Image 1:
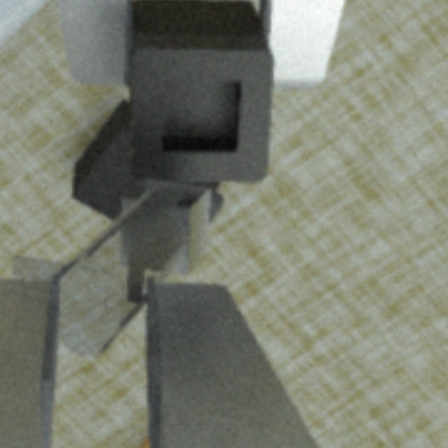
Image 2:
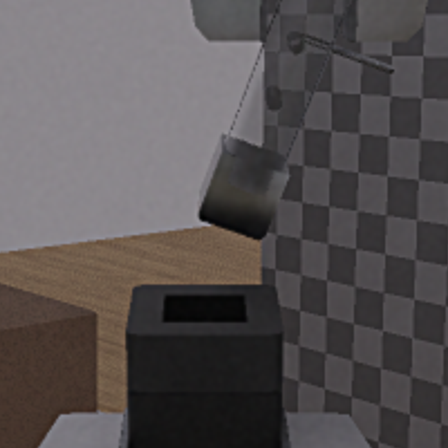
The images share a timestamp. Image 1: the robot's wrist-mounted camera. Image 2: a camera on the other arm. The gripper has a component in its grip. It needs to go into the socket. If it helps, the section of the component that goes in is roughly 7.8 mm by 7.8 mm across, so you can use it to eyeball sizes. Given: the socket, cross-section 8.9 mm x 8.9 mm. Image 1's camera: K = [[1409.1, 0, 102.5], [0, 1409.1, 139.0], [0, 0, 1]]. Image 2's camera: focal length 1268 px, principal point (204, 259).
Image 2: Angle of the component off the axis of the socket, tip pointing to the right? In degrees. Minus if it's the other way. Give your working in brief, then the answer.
Tip at (228, 220)
20 mm back along its center line: (293, 54)
If it were straight, that would be at (229, 41)
The difference has a component of 63.4 px to the right
At about 9.3 px/mm, that's 63.4 / 9.3 = 6.8 mm
Its tail end leans asin(6.8 / 20) = 20° that way, so its tip points to the left
So: -20

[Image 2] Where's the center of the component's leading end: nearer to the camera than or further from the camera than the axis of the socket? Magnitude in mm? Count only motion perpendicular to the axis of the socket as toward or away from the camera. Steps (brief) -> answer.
Image 2: tip at (228, 220), socket at (204, 308)
Image 1: tip at (177, 213), socket at (201, 116)
Let g be the gap along the axis, d the offset away from image 2's camera, and s the offset to the right in image 2
s ≈ 2.6 mm
In image 2 it looks 9.9 mm out along the axis: 0.95 g + 0.33 d = 9.9
In image 1 it looks 10.4 mm out along the axis: 0.34 g + 0.92 d - 0.2 s = 10.4
Solving: g = 7.2 mm, d = 9.2 mm
So: further, 9.2 mm

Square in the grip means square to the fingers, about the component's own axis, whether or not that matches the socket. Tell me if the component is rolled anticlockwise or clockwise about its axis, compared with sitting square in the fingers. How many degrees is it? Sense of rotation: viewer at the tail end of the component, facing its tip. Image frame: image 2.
clockwise, 1°

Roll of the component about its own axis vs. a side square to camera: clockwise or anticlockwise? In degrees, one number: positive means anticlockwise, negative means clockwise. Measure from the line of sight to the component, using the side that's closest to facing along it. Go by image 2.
7

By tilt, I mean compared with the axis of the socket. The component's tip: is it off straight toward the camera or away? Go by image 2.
Away, by 4°.

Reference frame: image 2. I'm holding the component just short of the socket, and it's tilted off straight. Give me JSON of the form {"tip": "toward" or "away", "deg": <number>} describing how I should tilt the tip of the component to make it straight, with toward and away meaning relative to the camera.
{"tip": "toward", "deg": 4}
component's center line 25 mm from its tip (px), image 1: (100, 292)
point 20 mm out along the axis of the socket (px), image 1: (212, 181)
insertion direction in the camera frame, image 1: [0.01, -0.35, 0.94]
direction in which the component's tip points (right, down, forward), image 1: [0.35, -0.26, 0.90]
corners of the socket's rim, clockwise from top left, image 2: (164, 295), (244, 295), (247, 322), (161, 322)
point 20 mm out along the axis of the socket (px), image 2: (204, 124)
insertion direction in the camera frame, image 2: [0.00, 0.96, 0.29]
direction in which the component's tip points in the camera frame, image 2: [-0.34, 0.88, 0.34]
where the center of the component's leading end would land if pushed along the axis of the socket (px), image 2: (228, 281)
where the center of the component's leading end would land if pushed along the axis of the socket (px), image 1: (175, 189)
